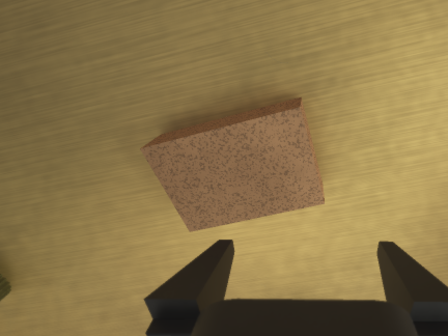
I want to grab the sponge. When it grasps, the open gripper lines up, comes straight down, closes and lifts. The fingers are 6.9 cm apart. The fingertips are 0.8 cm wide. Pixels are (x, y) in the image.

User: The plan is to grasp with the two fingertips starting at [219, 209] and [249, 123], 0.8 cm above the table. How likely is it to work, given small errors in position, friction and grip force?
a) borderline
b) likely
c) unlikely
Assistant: c
